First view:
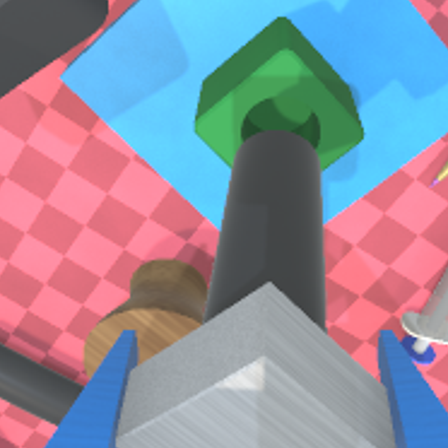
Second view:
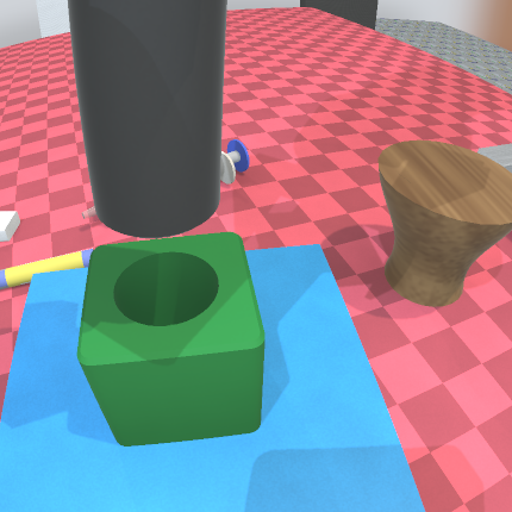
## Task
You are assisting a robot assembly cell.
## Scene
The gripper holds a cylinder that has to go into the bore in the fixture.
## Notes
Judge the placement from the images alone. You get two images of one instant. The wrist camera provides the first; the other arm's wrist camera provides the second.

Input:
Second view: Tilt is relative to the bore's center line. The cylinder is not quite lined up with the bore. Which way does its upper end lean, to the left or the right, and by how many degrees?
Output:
To the right, 3°
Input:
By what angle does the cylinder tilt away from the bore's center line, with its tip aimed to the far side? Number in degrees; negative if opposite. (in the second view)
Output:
2
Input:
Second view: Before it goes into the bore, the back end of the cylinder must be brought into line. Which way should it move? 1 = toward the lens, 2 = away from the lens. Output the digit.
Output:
2
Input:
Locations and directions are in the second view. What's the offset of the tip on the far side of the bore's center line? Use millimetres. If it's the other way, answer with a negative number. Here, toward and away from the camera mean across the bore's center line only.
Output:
-1.9
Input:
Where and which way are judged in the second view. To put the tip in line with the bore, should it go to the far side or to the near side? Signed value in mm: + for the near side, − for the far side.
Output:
-1.9
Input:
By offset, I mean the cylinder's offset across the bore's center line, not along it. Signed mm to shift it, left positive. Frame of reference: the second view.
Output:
1.0 mm
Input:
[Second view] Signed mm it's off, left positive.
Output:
-1.0 mm
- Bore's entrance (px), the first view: (280, 133)
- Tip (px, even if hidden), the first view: (276, 167)
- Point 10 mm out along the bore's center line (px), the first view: (281, 146)
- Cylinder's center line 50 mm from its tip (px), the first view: (269, 264)
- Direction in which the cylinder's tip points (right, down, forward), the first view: [0.06, -0.43, 0.90]
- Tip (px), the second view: (157, 202)
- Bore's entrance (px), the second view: (165, 286)
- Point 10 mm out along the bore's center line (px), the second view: (160, 255)
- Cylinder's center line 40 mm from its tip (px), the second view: (148, 15)
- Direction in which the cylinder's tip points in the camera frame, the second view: [-0.07, 0.70, 0.71]
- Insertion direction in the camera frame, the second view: [-0.01, 0.72, 0.69]
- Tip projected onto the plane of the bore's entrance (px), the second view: (170, 290)
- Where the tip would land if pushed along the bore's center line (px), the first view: (274, 131)
